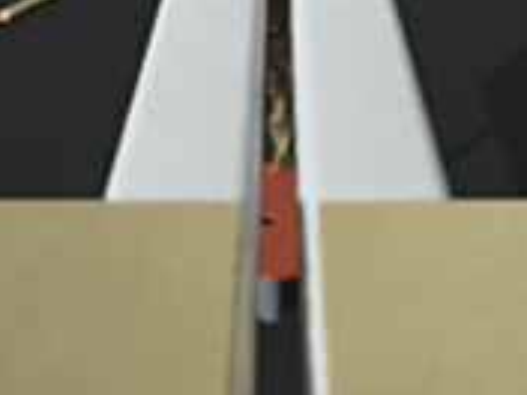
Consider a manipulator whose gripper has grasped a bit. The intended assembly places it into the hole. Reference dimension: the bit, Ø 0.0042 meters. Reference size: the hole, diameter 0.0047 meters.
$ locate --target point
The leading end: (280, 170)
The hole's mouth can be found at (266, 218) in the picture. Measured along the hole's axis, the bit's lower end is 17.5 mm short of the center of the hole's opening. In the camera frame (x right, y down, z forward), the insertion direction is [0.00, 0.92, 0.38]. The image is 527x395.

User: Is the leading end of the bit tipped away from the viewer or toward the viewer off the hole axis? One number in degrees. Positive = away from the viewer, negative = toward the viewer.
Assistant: 10

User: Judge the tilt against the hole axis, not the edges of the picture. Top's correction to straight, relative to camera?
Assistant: 10° away from the camera.

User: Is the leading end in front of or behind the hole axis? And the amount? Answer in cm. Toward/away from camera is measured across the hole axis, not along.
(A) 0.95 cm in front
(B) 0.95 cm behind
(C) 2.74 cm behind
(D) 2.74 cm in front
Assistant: A

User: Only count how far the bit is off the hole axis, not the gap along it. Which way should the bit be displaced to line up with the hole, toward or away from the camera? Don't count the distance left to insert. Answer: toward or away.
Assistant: away

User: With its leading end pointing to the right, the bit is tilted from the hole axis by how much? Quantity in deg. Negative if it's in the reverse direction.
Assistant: 1
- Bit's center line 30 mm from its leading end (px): (279, 36)
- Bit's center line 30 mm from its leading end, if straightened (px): (280, 21)
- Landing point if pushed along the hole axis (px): (280, 248)
